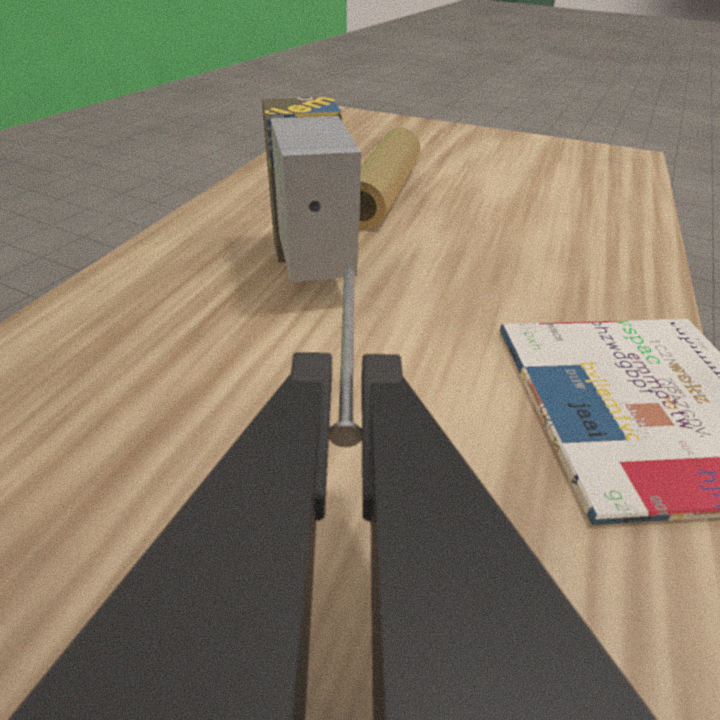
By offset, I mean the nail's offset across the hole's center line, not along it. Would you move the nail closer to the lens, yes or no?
Yes

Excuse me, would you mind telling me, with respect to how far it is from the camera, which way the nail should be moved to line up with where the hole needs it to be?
Nearer the camera

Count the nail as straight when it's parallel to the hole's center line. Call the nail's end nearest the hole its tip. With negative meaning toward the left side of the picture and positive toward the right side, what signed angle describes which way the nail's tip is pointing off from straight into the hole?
+12.2°

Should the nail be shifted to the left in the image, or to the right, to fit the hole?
It should be shifted to the left.

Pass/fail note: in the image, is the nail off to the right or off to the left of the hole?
Off to the right
